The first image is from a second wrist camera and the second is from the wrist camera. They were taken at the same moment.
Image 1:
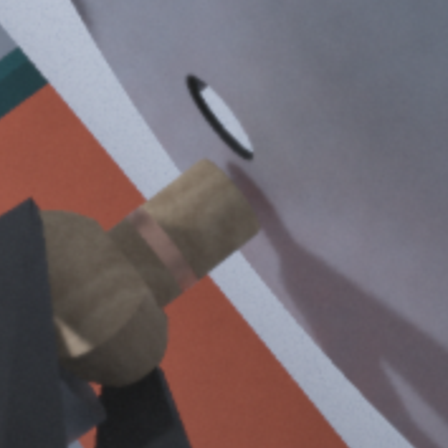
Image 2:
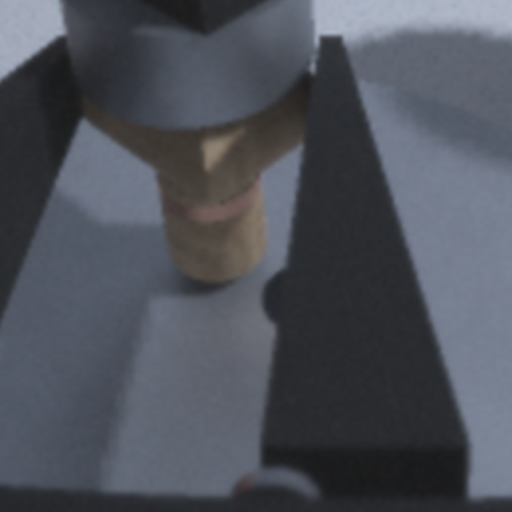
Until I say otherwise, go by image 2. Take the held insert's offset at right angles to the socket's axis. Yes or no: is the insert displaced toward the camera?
No
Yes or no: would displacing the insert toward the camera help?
Yes
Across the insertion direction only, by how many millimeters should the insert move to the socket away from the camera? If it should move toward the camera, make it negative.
-9 mm
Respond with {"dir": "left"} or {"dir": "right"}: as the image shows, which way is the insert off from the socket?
{"dir": "left"}
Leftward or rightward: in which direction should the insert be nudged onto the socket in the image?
Rightward
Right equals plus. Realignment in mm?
13 mm
